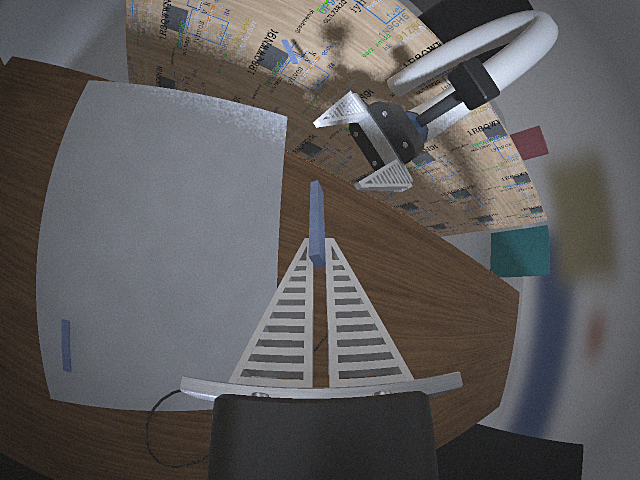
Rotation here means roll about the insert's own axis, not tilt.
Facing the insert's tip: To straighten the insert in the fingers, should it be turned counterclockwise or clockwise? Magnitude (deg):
19.0° counterclockwise
